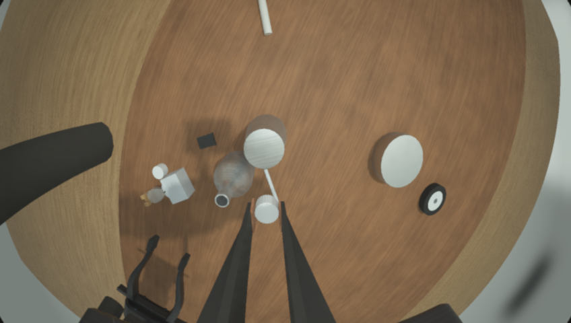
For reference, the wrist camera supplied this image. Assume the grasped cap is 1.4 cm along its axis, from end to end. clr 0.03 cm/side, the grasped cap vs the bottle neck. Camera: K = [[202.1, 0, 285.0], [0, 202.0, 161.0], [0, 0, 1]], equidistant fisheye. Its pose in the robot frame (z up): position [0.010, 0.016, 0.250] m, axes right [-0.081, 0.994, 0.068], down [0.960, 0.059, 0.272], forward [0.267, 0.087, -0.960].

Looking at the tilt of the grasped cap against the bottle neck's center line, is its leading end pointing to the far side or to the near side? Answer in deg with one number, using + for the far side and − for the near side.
1

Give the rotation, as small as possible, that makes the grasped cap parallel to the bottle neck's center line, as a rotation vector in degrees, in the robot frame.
[-1, 1, 0]

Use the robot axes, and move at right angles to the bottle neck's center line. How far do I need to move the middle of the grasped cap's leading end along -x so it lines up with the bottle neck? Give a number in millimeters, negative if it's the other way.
-1

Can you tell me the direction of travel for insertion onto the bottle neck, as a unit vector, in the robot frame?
[0.00, 0.00, -1.00]

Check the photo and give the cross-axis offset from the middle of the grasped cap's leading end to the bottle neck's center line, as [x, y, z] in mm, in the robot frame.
[0.6, -39.0, 0.0]

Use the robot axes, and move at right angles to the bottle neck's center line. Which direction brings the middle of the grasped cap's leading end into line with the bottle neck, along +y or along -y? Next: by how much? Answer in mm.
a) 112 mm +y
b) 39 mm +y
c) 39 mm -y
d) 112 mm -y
c

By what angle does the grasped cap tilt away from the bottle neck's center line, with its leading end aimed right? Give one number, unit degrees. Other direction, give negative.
1

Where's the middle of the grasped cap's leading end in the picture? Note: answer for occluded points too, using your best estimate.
(267, 204)

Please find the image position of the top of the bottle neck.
(221, 200)

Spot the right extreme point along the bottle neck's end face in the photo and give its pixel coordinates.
(228, 202)

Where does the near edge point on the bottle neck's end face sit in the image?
(223, 194)

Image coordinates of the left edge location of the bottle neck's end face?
(214, 198)

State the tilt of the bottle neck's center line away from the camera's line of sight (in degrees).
30°

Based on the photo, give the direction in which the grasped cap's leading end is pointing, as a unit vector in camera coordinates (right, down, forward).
[-0.06, -0.26, 0.96]

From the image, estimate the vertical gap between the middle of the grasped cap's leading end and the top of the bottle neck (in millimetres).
3 mm

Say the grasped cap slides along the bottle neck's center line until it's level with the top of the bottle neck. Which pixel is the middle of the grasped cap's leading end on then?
(267, 203)
